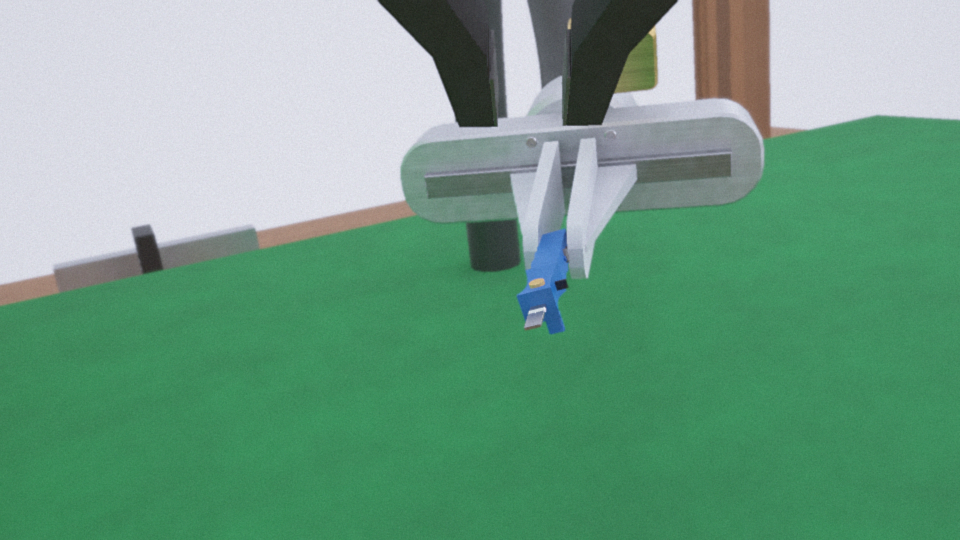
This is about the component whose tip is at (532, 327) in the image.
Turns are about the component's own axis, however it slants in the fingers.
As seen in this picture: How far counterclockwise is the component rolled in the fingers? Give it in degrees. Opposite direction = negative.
12
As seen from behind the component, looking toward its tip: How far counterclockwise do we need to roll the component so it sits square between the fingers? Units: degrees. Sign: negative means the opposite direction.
12
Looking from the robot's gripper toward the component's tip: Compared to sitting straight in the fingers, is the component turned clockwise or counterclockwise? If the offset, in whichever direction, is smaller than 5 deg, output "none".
Clockwise
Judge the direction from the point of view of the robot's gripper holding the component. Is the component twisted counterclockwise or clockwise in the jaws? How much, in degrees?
Clockwise, 12 deg
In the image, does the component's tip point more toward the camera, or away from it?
Toward
